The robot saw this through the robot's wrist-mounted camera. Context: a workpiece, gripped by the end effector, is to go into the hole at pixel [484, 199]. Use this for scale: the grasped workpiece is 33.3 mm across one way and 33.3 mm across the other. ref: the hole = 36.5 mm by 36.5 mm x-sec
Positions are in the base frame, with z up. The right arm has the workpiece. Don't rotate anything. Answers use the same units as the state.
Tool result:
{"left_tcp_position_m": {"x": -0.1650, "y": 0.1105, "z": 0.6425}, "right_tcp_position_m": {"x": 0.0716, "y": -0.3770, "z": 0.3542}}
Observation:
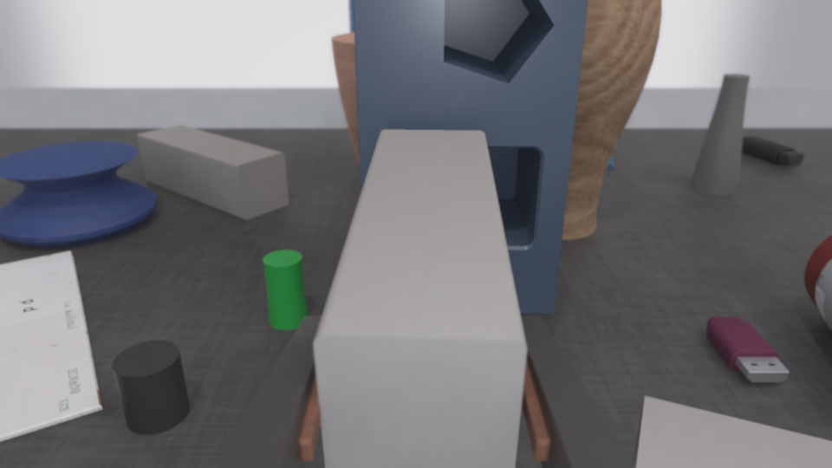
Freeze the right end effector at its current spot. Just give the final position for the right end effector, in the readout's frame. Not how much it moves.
{"x": 0.0716, "y": -0.3770, "z": 0.3542}
